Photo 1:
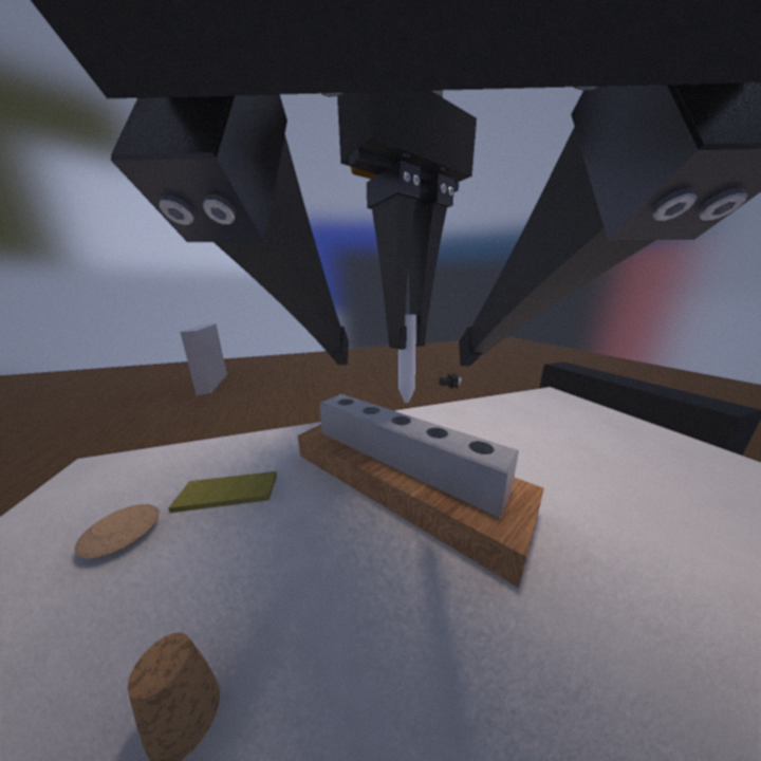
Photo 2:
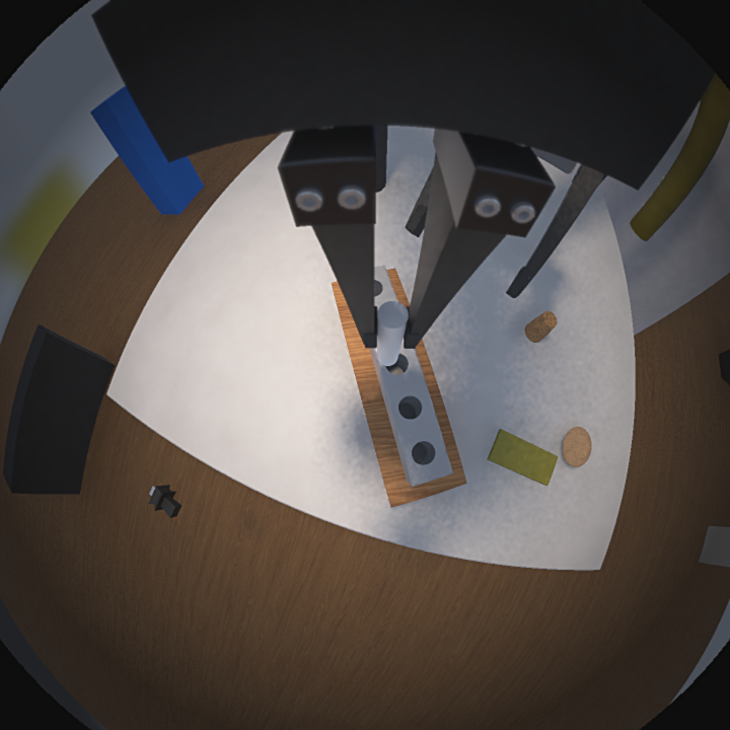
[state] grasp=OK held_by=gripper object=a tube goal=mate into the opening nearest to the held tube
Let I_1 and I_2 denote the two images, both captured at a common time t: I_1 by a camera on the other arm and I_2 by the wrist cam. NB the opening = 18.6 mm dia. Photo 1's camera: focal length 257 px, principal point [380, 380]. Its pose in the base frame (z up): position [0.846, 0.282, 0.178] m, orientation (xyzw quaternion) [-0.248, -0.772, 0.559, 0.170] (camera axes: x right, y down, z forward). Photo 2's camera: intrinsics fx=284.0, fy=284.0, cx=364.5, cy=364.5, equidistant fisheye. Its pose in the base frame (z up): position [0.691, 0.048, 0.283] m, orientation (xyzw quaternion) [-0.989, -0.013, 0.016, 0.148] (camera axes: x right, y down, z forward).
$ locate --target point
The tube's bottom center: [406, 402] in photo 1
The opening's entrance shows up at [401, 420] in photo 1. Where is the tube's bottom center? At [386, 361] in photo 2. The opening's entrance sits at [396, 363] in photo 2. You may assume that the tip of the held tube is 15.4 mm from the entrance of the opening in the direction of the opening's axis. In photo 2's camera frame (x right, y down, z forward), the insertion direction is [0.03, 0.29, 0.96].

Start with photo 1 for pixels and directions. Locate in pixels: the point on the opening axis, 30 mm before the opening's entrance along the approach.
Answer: [401, 390]
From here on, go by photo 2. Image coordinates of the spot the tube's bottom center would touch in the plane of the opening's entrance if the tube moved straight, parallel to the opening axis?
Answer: [385, 367]
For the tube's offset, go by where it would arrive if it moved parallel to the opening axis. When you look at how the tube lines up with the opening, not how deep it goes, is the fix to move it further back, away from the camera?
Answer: Yes
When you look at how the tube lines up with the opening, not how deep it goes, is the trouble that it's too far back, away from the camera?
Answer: No
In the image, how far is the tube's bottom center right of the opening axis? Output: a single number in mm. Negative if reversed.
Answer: -8
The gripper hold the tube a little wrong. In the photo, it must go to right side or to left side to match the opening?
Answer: Right side
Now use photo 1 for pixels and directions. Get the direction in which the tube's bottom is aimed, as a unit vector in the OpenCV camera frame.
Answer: [0.02, 0.96, 0.29]
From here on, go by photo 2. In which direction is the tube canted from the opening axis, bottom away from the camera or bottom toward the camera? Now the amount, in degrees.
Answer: Away, 1 degree
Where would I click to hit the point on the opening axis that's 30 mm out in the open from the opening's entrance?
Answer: [400, 350]
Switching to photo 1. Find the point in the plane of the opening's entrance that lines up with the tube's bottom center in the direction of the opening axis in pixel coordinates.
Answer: [406, 416]
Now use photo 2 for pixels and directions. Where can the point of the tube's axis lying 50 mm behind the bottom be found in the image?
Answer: [390, 336]
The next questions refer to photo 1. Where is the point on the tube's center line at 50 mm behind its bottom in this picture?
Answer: [407, 349]
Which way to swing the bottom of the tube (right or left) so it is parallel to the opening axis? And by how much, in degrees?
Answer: Left, 1 degree
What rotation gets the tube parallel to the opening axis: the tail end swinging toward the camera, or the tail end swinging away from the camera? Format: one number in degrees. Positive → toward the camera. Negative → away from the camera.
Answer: +1
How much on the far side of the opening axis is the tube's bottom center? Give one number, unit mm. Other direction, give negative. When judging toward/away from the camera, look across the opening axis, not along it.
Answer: +8
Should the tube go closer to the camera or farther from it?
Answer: Closer
